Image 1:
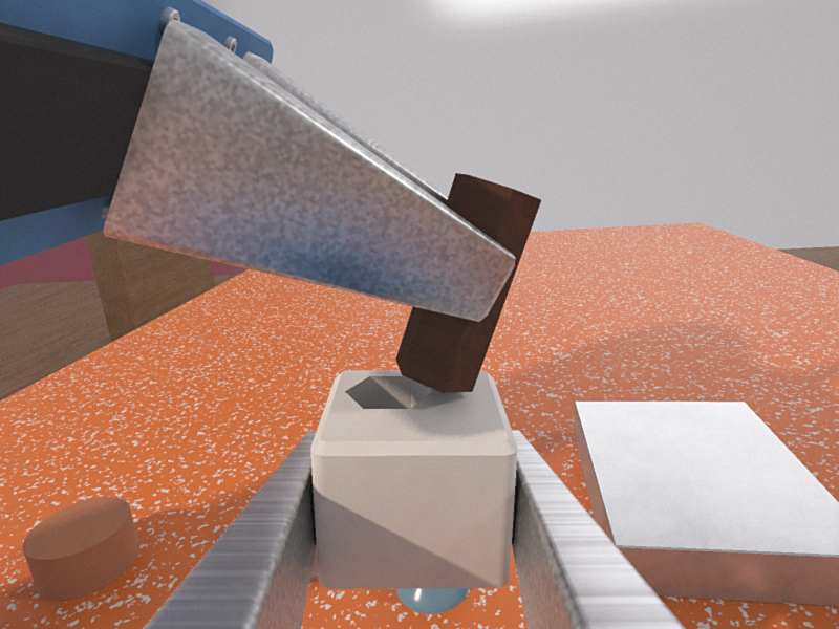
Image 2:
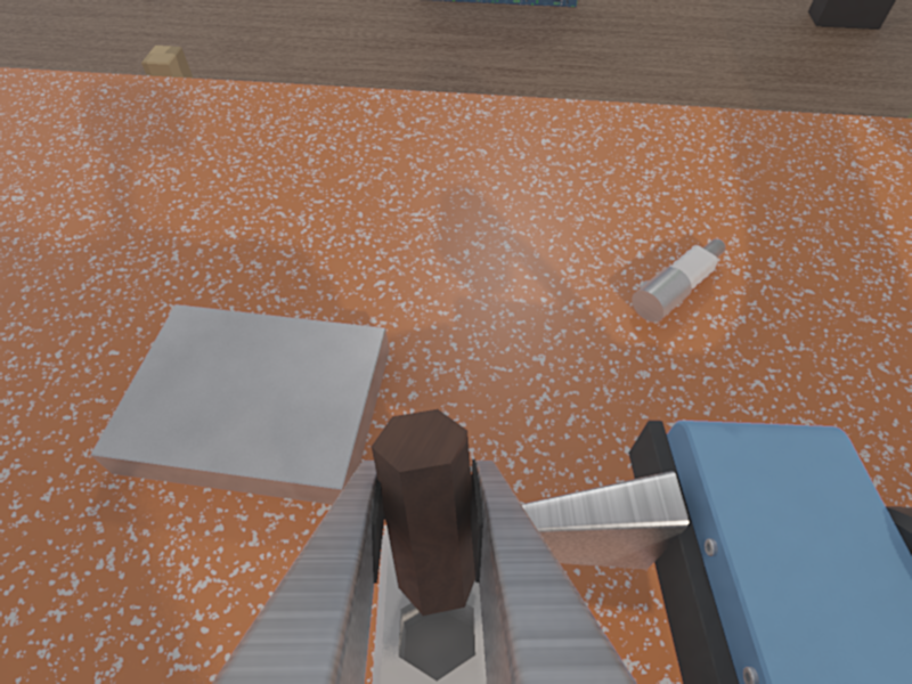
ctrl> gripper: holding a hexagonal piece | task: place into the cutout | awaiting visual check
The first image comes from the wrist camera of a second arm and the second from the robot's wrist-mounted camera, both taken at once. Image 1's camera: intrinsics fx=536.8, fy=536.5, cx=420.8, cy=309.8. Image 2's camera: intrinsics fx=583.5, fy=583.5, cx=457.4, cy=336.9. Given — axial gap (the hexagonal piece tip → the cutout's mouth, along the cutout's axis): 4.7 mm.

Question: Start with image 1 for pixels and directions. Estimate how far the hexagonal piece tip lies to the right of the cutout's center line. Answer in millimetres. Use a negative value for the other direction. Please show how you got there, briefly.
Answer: Tip at (433, 375), cutout at (388, 391)
Gap along the axis ≈ 4.7 mm
Pushed straight in, it lands at (433, 392)
Its miss has a component of 44.4 px right
Scale that way ≈ 3.87 px/mm
Offset = 44.4 / 3.87 = 11.5 mm
Final answer: 11.5
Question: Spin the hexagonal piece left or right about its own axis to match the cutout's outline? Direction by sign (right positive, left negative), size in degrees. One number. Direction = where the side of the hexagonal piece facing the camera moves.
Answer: 20
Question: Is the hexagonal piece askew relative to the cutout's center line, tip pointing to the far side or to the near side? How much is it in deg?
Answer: near side, 3°
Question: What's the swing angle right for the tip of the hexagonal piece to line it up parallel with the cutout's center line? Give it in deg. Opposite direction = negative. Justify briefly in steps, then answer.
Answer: Tip at (433, 375)
30 mm back along its center line: (471, 264)
If it were straight, that would be at (434, 259)
The difference has a component of 37.3 px right
At about 4.13 px/mm, that's 37.3 / 4.13 = 9.0 mm
Its rear end leans asin(9.0 / 30) = 17° that way, so its tip points left
Final answer: 17
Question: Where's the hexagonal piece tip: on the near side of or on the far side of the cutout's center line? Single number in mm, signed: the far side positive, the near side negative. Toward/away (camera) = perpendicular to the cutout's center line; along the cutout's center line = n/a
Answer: -0.5
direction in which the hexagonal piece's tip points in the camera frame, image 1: [-0.30, 0.93, 0.21]
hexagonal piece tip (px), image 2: (438, 580)
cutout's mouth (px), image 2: (437, 631)
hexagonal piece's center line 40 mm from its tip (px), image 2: (424, 469)
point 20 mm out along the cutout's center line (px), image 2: (434, 607)
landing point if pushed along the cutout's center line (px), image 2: (439, 585)
